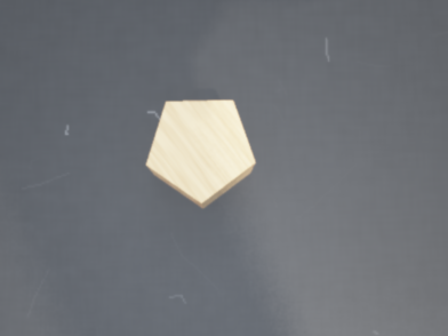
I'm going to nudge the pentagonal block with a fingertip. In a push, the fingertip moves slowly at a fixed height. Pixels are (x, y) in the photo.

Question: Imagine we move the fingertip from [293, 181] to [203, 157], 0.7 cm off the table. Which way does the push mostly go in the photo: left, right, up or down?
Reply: left

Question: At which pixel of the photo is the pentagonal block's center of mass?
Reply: [201, 152]

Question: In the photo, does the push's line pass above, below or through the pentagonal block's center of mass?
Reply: Through it

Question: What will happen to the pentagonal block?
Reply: It slides along with almost no turn.
